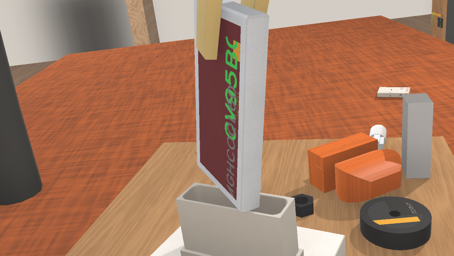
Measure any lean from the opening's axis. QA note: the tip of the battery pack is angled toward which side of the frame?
Left
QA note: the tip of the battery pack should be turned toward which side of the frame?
Right
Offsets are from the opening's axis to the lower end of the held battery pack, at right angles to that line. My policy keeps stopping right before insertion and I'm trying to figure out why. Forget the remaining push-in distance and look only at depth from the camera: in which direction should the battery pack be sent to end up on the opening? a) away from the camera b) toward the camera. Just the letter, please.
b
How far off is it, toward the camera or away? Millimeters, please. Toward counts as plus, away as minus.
-7.9 mm
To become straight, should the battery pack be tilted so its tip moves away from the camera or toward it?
It should be tilted so its tip moves toward the camera.
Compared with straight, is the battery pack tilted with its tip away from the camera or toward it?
It's tilted with its tip away from the camera.
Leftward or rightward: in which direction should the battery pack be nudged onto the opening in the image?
Rightward
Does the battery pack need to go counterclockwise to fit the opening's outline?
Yes
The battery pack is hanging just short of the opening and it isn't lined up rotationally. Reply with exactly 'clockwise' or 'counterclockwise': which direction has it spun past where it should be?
clockwise
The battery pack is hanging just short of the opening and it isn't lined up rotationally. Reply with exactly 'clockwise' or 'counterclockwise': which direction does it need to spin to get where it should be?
counterclockwise
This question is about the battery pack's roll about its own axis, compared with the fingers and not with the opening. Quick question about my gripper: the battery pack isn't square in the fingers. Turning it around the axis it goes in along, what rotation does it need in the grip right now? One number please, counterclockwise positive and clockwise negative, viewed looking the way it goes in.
-11°
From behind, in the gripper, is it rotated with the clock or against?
against
